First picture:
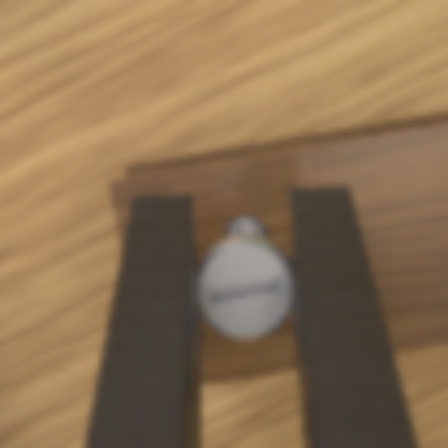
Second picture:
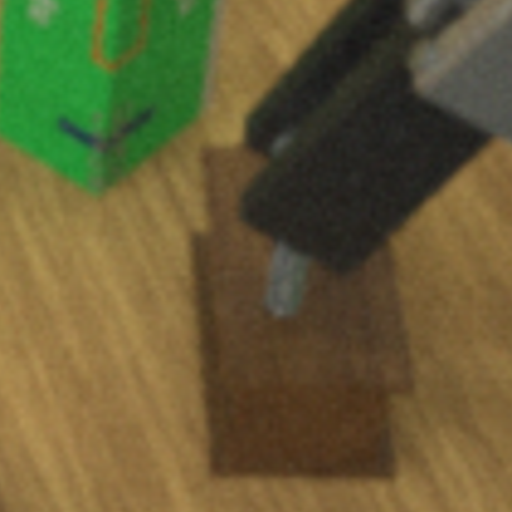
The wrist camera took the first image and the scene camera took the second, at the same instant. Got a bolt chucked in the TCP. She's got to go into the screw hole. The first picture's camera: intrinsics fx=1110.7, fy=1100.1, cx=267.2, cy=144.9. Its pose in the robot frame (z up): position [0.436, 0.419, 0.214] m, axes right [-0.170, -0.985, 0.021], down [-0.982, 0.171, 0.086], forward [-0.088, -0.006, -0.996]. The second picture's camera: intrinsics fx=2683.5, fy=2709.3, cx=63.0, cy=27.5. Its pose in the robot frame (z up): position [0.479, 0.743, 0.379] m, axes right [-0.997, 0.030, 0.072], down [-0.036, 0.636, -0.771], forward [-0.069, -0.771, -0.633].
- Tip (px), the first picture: [245, 237]
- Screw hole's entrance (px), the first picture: [246, 237]
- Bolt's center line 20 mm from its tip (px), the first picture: [245, 265]
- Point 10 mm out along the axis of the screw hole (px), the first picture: [246, 250]
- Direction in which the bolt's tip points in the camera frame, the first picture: [-0.02, -0.09, 1.00]
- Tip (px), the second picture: [283, 304]
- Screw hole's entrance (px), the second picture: [283, 304]
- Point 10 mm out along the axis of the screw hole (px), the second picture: [290, 262]
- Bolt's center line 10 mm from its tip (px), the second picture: [290, 261]
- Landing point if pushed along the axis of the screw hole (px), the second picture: [283, 305]
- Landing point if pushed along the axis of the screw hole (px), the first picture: [245, 237]

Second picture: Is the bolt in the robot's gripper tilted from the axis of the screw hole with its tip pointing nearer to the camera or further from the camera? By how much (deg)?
0.0°

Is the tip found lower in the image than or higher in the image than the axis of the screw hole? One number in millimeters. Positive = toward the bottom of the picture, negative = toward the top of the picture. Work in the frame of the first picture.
0
